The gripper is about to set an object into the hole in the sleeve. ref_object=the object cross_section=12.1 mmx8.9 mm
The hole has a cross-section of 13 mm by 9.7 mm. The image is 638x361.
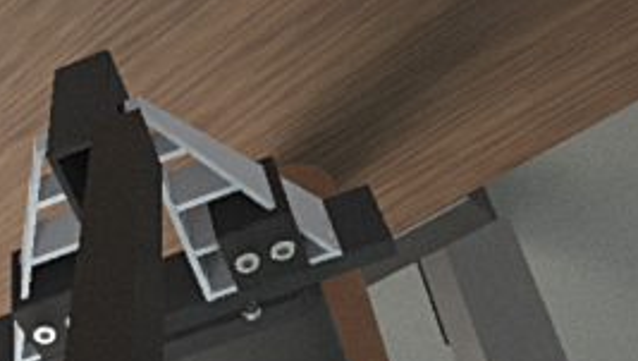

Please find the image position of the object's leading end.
(128, 144)

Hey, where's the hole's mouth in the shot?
(94, 179)

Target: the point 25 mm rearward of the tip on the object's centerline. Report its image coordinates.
(124, 212)

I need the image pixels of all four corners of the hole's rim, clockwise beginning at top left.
(56, 159), (105, 140), (131, 198), (84, 216)

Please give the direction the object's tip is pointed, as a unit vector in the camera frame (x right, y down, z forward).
[0.01, -0.59, 0.81]

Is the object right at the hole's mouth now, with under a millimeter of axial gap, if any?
Yes

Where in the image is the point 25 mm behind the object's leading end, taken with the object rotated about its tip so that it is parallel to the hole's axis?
(132, 209)

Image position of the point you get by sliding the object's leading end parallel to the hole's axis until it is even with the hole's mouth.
(128, 143)

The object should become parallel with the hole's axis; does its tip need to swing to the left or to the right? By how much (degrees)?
3° left

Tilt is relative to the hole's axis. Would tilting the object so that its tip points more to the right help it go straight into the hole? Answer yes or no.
no

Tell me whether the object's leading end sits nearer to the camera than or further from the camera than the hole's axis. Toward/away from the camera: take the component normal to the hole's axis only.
Nearer

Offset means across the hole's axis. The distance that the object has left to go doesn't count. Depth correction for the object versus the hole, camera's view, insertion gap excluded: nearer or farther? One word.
farther
